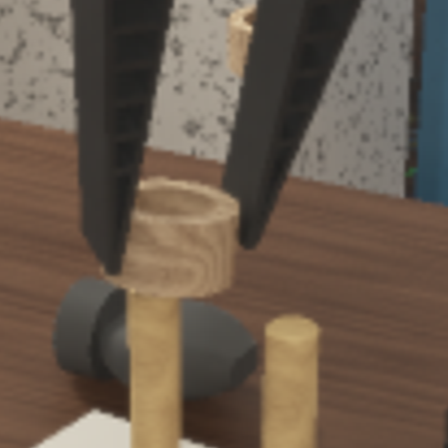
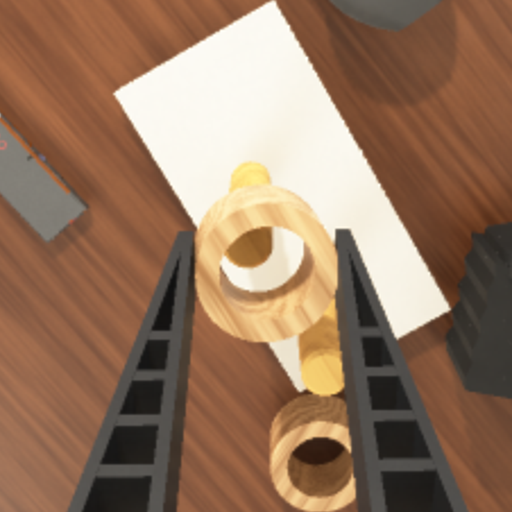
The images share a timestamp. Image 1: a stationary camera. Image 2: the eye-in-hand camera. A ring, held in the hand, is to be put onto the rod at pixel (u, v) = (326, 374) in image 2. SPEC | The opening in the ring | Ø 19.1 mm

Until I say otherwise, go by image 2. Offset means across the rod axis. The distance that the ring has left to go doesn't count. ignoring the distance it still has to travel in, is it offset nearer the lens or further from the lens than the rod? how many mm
nearer the lens, 31.1 mm

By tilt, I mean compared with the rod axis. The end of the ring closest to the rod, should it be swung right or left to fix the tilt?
It should be swung right.

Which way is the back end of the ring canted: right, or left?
It's canted right.

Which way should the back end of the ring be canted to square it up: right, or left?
It should be canted left.

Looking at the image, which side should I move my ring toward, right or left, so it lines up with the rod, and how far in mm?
Right, 12.0 mm

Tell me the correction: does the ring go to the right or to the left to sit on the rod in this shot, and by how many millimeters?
To the right, 12.0 millimeters

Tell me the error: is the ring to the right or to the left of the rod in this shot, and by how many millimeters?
To the left, 12.0 millimeters
